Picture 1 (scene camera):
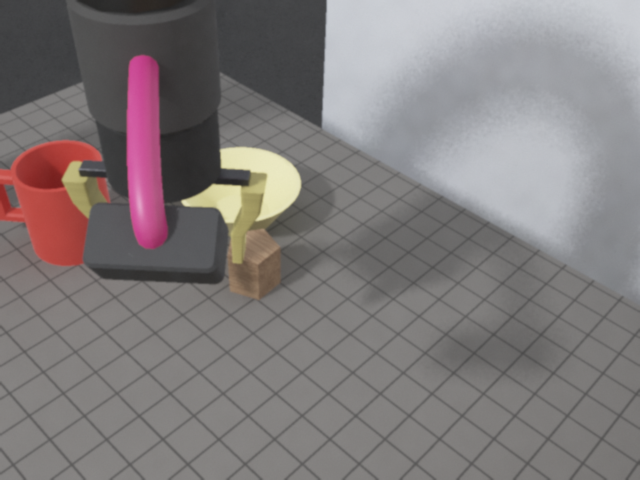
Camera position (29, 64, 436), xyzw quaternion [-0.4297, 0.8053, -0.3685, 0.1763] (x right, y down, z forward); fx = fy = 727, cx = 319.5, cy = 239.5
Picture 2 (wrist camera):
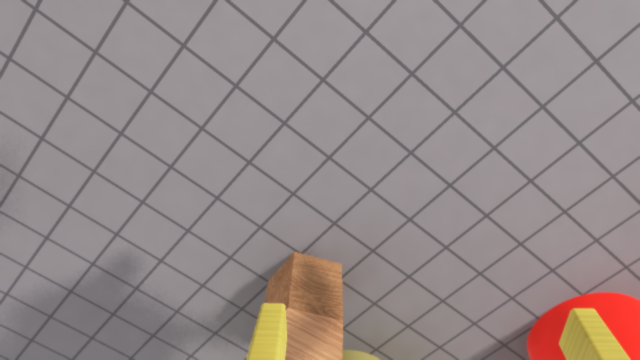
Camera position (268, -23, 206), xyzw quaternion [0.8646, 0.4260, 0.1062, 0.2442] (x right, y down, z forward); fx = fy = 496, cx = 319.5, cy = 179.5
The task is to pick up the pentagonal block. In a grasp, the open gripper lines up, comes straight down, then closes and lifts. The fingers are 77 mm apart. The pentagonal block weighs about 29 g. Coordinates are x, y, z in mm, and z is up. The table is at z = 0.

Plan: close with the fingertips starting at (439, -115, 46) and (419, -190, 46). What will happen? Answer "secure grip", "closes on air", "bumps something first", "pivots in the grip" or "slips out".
closes on air
